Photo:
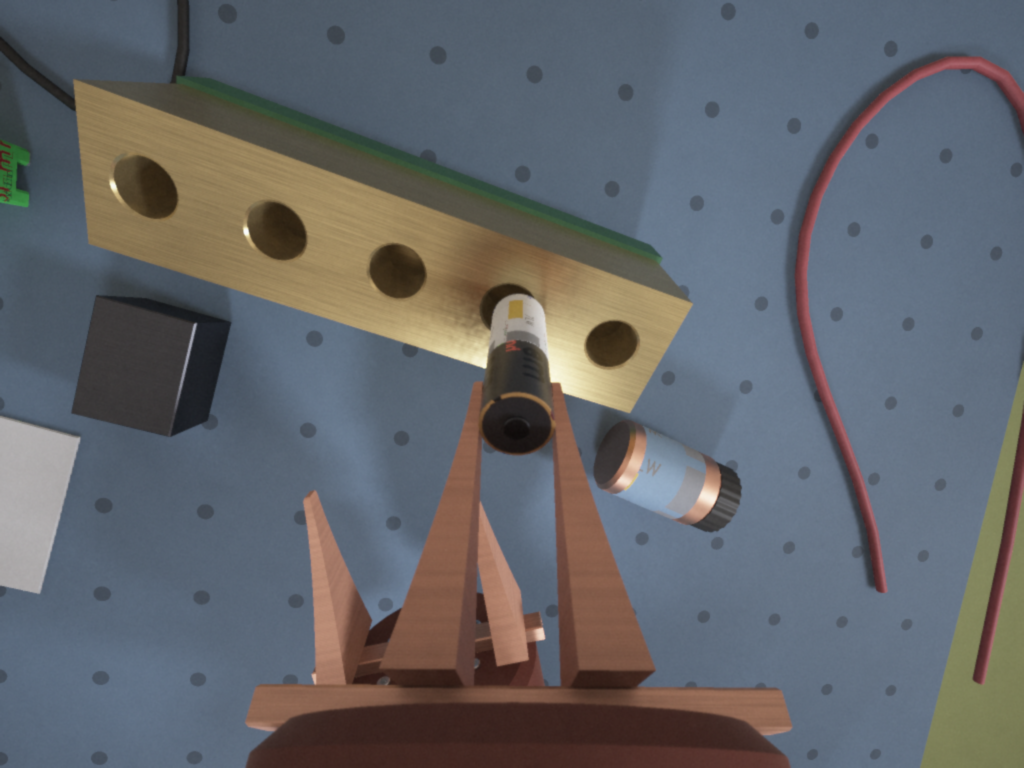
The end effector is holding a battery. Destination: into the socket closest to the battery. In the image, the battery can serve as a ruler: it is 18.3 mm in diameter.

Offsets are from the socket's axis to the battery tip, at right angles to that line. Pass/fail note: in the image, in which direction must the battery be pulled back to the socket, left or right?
Left
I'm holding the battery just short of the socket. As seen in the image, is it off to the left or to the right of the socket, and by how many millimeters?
To the right, 3.7 mm
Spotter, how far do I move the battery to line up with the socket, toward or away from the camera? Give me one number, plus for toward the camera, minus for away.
+2.8 mm
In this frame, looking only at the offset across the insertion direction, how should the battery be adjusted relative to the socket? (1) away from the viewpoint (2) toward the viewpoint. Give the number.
2
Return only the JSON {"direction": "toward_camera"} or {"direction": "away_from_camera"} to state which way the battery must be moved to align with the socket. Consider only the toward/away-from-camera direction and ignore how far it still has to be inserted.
{"direction": "toward_camera"}
